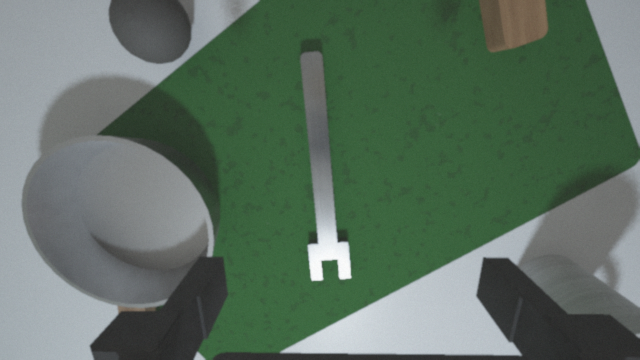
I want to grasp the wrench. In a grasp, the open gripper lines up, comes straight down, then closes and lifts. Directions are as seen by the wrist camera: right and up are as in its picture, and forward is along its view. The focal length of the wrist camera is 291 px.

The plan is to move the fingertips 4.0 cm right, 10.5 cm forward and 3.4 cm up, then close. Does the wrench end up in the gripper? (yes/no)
no

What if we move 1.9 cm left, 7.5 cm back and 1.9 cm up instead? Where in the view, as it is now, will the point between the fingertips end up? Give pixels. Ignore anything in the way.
(283, 311)

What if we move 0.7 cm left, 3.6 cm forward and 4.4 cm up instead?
(331, 172)

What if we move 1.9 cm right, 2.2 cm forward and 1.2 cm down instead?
(385, 285)
